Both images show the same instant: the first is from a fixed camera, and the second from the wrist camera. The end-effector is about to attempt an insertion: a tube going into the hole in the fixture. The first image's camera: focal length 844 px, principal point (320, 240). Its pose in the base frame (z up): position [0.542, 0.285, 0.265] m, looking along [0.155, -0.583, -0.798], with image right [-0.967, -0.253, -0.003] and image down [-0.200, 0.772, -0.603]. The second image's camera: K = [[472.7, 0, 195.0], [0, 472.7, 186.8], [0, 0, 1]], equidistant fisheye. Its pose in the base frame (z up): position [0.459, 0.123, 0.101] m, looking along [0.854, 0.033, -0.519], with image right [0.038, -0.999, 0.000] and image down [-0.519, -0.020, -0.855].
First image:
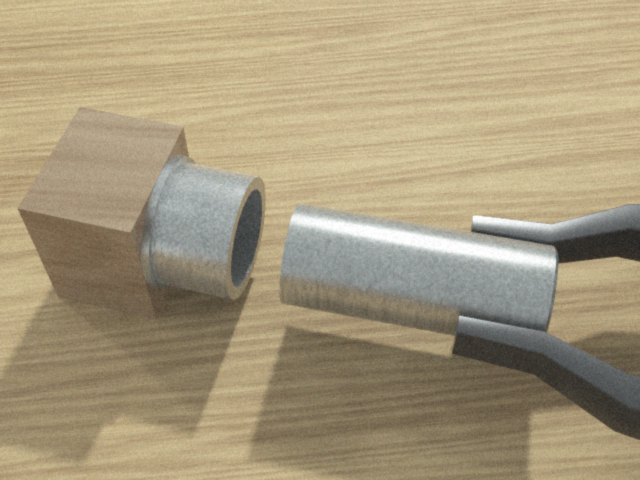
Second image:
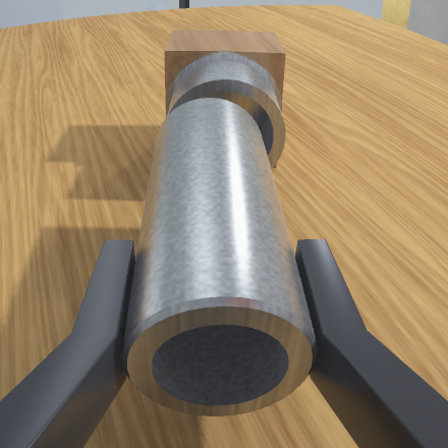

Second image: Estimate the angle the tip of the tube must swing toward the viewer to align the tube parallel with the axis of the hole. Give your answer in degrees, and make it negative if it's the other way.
0

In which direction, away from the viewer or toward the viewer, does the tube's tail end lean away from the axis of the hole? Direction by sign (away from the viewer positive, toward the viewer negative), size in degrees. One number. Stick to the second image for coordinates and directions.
0

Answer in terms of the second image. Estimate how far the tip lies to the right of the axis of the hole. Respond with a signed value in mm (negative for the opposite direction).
-5.5

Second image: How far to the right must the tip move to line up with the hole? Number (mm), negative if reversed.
5.5

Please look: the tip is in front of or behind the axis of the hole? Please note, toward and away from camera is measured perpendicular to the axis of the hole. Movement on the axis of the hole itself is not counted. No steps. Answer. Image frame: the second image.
in front

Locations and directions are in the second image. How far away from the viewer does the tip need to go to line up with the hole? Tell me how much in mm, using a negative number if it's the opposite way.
4.7

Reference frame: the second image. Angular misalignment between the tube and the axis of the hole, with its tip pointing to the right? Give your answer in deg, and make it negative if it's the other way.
-2

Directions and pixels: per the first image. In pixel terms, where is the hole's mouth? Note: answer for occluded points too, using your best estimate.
(247, 238)

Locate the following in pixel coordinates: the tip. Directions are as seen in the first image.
(291, 253)

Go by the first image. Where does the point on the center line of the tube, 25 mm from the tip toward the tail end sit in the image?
(364, 266)

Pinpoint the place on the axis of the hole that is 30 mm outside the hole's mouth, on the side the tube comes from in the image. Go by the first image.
(329, 255)

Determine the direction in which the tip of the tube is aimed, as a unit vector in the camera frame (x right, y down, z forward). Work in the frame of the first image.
[-0.98, -0.17, 0.13]

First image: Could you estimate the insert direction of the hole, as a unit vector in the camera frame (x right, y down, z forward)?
[-0.97, -0.20, 0.16]

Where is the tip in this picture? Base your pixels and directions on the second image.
(208, 148)

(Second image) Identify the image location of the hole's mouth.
(225, 137)

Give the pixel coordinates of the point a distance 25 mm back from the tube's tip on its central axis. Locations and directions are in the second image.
(211, 188)

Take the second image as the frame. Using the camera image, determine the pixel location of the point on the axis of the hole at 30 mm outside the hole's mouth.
(226, 179)

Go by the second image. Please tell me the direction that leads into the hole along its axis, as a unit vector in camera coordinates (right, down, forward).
[0.04, -0.52, 0.85]

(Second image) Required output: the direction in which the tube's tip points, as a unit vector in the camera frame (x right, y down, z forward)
[0.00, -0.52, 0.85]

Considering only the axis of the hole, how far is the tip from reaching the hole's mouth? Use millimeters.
18.1 mm

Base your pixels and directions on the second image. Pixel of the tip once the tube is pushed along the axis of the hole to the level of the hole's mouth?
(209, 125)

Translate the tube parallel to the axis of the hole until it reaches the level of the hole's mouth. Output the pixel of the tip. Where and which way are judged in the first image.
(241, 242)
